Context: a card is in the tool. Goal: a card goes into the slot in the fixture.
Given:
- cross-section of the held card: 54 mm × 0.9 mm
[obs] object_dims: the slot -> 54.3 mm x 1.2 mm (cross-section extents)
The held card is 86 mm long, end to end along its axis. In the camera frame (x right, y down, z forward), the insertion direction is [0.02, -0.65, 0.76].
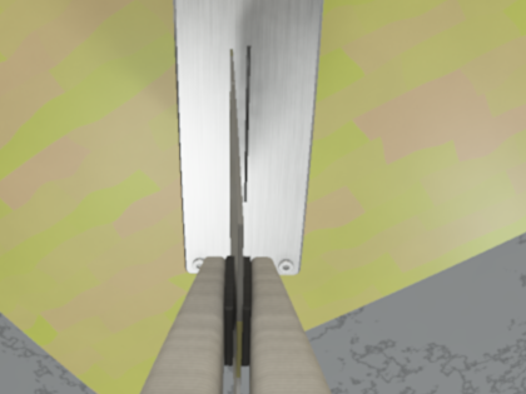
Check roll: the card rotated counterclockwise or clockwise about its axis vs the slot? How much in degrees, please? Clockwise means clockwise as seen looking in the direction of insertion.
0°
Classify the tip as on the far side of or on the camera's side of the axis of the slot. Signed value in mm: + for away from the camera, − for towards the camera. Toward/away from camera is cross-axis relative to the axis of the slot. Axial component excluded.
-2.2
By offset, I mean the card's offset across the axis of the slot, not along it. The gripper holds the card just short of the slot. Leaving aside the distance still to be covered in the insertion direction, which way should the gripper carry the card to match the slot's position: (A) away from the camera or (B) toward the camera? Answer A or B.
A
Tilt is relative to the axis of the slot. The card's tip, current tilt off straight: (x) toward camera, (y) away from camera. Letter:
y
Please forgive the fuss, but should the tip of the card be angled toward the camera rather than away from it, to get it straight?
Yes
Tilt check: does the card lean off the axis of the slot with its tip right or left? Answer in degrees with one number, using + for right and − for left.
-2
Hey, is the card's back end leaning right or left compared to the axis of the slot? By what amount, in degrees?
right, 2°
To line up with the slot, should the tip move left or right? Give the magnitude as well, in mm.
right, 4.7 mm
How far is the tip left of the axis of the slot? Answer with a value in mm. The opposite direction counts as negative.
4.7
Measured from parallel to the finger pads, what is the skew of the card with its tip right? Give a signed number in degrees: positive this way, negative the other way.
-2
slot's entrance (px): [246, 129]
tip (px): [230, 137]
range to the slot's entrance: 18.9 cm
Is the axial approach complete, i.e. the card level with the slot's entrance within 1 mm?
no
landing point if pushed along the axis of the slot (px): [231, 122]
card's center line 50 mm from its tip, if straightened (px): [226, 243]
